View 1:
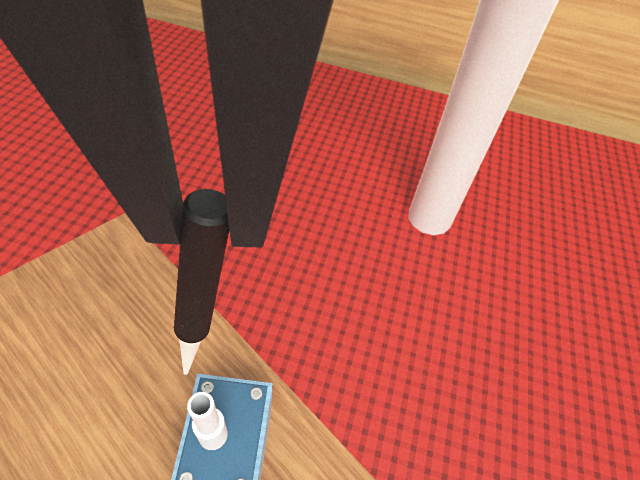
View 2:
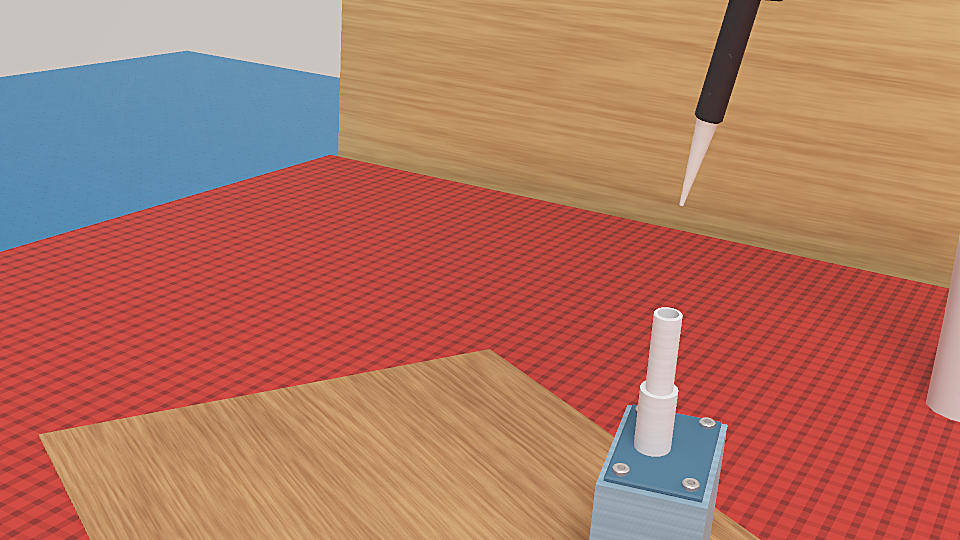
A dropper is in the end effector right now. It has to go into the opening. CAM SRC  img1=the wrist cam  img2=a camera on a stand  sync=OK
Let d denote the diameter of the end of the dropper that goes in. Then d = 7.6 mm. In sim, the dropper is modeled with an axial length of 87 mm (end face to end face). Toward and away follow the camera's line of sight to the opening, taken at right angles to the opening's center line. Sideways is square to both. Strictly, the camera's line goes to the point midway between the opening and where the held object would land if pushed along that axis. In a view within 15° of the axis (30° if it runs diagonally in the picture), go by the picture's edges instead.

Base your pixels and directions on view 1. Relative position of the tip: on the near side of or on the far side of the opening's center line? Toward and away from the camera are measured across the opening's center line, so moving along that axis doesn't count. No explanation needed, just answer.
near side
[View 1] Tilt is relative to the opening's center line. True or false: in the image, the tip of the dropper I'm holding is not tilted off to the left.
False
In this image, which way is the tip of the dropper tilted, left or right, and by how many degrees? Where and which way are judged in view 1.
Left, 11 degrees
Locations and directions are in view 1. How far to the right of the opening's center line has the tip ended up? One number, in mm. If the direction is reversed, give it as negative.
0
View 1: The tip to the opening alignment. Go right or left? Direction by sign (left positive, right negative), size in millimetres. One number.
0
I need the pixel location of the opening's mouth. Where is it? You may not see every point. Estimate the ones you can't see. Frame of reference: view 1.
[200, 404]
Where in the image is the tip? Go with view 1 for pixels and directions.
[185, 372]
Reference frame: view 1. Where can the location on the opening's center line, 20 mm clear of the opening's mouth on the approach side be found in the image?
[194, 390]
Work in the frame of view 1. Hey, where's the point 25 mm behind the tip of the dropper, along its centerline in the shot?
[190, 339]
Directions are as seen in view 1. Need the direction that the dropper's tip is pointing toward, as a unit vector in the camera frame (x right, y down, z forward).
[-0.27, 0.61, 0.75]
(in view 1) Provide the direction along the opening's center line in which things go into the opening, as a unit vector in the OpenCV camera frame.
[-0.10, 0.56, 0.82]
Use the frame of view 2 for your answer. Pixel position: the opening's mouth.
[668, 313]
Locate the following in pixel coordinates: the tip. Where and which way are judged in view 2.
[681, 205]
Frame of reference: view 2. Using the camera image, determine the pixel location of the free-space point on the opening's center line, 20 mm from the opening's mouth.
[674, 265]
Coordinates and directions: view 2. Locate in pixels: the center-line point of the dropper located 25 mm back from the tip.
[701, 139]
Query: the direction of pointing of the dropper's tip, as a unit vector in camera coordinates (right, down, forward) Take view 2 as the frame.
[-0.22, 0.90, 0.38]
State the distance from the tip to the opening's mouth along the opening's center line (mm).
44
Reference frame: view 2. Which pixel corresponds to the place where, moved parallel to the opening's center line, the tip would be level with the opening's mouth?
[668, 314]
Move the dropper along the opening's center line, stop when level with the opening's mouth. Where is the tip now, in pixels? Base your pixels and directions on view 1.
[200, 406]
